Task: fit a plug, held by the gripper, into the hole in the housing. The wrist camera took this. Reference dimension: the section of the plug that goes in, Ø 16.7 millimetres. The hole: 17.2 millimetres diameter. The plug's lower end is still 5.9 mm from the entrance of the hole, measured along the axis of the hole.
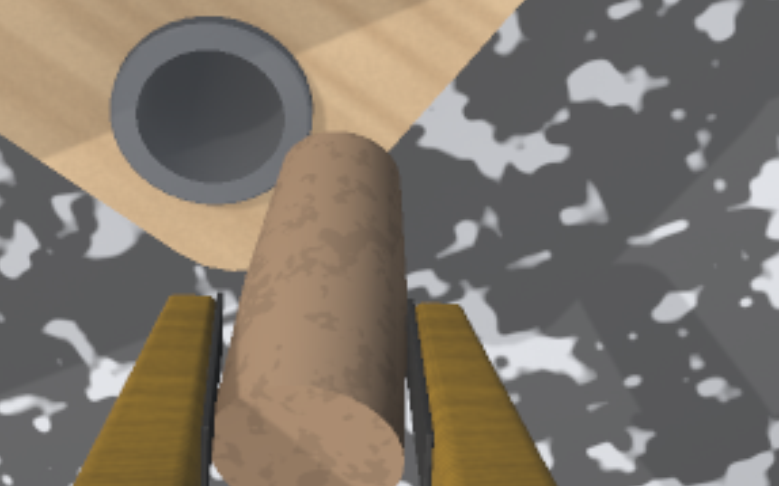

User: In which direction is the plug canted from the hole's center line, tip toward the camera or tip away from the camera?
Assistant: Toward
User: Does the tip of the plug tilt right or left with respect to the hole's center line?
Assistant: Right
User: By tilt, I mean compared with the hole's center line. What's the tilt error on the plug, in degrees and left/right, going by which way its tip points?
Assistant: 3° right
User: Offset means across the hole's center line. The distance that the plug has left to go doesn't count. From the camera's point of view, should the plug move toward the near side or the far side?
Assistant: Toward the near side.
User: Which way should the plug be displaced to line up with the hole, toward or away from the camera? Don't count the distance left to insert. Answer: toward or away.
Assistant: toward
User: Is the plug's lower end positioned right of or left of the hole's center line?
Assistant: Right
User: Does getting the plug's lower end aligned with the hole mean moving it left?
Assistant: Yes
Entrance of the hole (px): (210, 117)
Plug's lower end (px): (340, 177)
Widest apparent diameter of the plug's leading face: 119 px
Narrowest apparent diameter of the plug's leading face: 89 px
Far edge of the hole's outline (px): (203, 182)
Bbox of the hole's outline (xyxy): [136, 50, 284, 183]
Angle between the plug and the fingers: 18°
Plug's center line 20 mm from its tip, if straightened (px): (337, 285)
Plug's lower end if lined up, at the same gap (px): (204, 143)
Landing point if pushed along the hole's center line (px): (341, 150)
